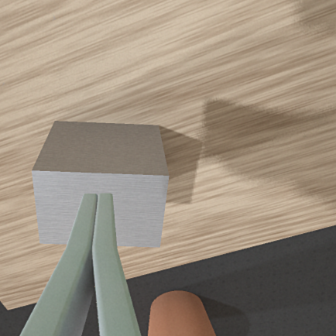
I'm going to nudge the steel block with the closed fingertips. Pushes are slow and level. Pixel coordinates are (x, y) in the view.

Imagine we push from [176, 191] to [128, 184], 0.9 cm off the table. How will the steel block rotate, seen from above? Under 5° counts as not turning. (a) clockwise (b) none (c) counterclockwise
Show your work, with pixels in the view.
In the view, it goes mostly left.
The center of mass is at [103, 179]. Projected to the push's height, it's at [105, 160].
The push's line passes below the center of mass.
Pushing left, below the center of mass, turns it clockwise.
Answer: a
